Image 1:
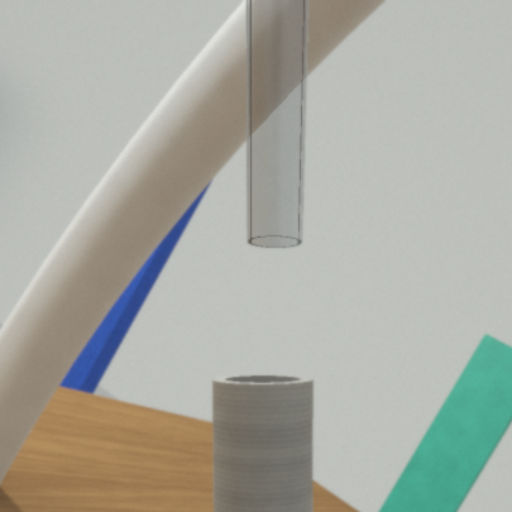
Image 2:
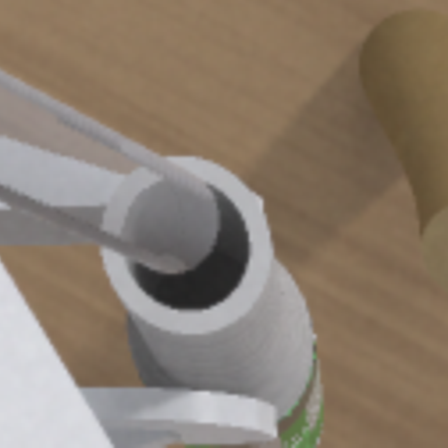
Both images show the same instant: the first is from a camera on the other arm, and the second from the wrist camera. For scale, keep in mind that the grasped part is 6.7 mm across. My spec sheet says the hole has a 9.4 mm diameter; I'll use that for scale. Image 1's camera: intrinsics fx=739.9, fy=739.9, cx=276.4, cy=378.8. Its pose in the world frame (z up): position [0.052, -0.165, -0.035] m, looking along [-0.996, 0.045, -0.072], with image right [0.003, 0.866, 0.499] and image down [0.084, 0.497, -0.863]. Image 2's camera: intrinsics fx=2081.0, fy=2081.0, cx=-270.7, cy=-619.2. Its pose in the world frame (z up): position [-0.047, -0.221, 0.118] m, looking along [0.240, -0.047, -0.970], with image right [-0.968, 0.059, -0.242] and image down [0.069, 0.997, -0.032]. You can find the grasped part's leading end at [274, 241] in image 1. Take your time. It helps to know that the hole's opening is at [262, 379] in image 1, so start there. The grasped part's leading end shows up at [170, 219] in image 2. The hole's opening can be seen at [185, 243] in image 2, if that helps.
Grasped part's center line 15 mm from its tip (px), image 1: [276, 109]
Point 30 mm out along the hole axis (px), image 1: [262, 127]
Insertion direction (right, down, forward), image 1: [0.00, 1.00, 0.10]
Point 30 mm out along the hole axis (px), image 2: [150, 152]
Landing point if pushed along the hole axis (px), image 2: [188, 264]
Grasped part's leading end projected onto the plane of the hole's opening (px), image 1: [274, 378]
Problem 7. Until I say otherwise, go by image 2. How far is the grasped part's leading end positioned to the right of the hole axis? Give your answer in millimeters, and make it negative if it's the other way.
+0.1
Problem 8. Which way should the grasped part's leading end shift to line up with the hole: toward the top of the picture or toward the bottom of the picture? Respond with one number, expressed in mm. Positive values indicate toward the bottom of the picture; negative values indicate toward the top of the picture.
-1.5
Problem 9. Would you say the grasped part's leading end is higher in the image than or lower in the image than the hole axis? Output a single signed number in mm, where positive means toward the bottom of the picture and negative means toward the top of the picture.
+1.5
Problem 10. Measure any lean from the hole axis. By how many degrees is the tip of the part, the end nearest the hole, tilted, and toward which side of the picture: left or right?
17° to the right
